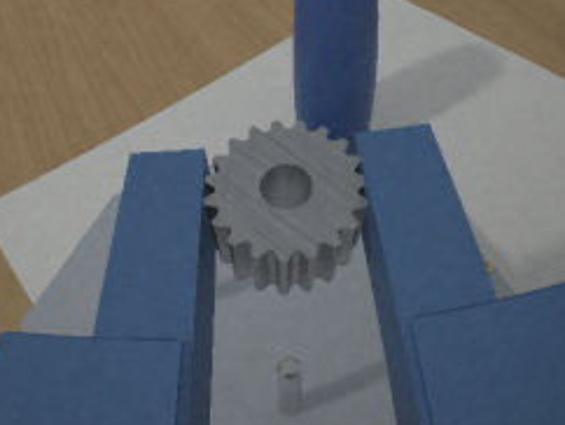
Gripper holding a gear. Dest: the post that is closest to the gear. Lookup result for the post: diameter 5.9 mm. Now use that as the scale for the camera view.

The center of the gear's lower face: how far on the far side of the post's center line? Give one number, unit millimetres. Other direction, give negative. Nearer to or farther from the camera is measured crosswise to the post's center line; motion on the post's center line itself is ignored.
3.0
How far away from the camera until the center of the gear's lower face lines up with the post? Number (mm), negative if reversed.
-3.0
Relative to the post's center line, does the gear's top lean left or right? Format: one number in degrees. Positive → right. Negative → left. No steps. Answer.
1
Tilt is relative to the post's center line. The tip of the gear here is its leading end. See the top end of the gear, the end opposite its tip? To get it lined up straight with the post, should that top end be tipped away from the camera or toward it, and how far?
Away from the camera, 9 degrees.
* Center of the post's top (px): x=289, y=366
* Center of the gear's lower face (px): x=286, y=228
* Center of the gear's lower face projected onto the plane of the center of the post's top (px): x=287, y=355
